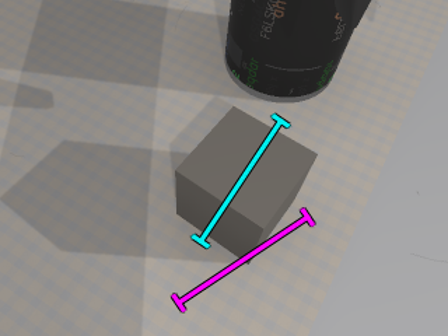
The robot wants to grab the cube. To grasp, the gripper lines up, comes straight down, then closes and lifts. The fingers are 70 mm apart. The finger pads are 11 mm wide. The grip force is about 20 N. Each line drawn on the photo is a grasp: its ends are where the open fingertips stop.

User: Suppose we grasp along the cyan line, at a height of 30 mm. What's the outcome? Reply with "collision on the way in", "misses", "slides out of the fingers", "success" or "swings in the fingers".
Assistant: success
